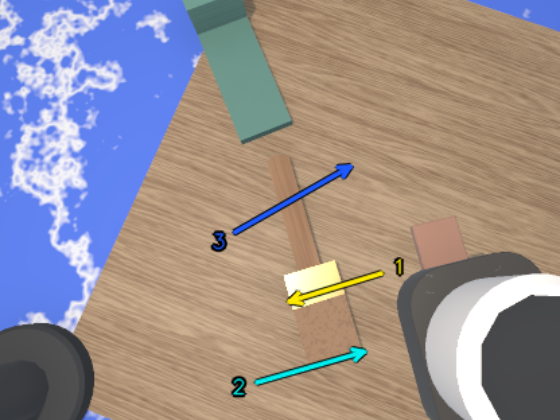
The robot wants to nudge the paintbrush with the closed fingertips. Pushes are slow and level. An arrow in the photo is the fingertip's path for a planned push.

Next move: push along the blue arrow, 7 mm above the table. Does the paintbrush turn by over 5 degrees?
Yes
